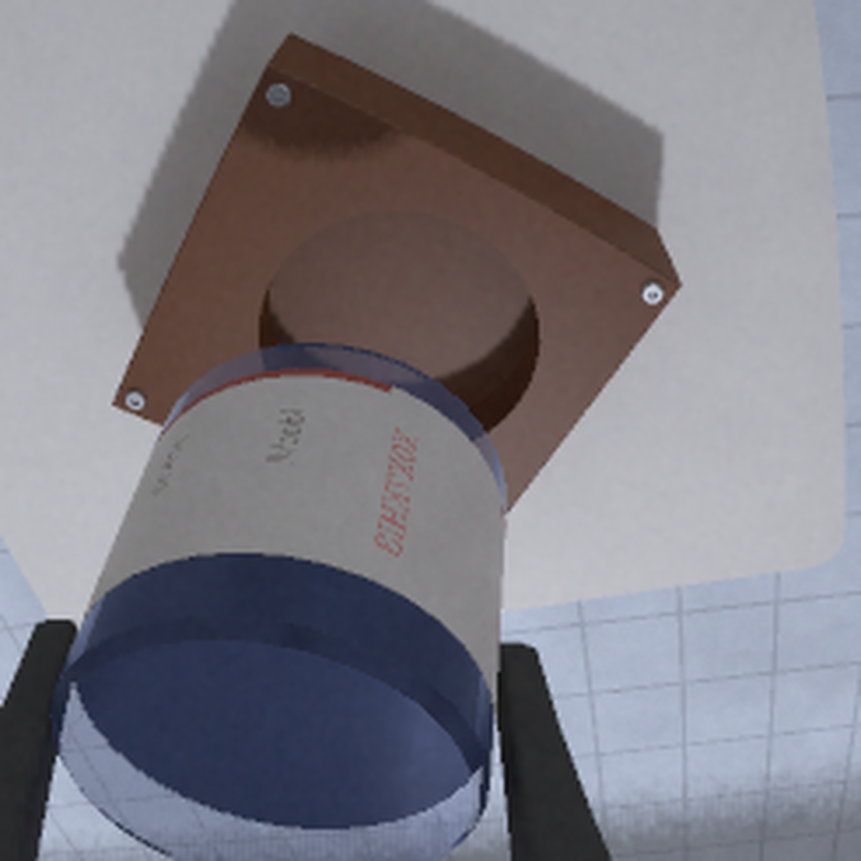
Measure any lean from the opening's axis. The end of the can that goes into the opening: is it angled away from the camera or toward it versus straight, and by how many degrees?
Toward the camera, 5°
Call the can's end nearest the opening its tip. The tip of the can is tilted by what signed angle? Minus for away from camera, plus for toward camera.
+5°
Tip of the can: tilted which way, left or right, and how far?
2° to the right
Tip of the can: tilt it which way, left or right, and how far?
2° to the left
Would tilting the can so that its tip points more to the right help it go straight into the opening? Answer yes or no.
no
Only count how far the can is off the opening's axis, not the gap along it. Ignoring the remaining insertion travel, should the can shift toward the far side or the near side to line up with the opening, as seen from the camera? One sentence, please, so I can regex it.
It should shift toward the far side.
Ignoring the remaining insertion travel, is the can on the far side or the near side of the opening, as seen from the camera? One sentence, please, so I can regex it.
It is on the near side.
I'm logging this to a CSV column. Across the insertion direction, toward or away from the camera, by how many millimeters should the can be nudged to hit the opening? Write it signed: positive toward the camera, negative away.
-14.2
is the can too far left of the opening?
yes
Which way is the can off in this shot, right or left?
It's off to the left.
